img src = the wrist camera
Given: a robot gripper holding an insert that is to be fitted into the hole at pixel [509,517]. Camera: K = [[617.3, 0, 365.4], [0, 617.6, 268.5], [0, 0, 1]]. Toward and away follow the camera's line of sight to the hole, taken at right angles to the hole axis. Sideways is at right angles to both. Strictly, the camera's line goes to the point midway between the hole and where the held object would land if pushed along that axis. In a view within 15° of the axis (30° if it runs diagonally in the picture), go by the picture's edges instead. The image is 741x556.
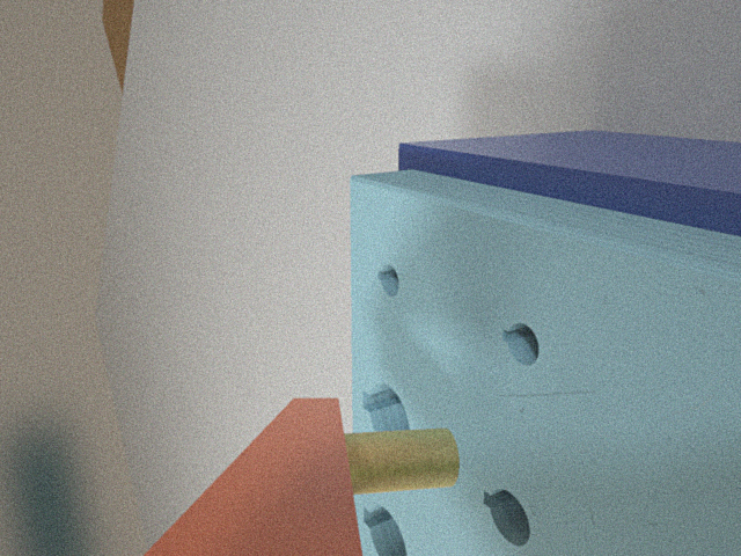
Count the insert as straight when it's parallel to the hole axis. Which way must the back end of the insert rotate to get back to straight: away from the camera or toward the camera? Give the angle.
Toward the camera, 7.4°

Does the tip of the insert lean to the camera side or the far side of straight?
It leans to the camera side, by 7.4°.

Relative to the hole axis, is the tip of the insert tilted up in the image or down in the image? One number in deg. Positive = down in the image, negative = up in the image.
15.9

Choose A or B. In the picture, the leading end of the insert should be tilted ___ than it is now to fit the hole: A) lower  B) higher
B

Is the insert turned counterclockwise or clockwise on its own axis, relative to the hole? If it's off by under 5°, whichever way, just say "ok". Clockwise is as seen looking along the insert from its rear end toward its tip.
ok

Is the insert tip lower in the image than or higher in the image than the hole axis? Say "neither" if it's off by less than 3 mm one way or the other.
Higher

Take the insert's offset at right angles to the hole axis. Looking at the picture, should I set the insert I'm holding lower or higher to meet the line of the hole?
lower

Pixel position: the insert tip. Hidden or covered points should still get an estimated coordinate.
(448, 456)

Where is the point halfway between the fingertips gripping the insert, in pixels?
(317, 446)

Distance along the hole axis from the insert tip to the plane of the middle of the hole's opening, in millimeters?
11 mm

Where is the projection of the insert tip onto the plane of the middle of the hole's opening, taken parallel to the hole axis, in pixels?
(487, 441)

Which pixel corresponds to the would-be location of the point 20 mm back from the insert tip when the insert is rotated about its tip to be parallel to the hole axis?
(364, 489)

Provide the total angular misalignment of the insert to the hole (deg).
17.4°
